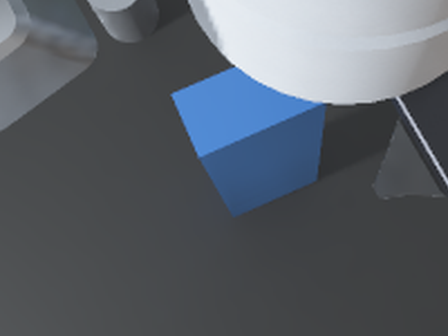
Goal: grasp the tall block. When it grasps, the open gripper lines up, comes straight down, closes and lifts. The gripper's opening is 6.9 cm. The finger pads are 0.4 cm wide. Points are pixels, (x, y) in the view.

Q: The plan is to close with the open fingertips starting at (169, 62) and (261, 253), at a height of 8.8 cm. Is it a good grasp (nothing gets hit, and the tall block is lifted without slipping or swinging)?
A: Yes.
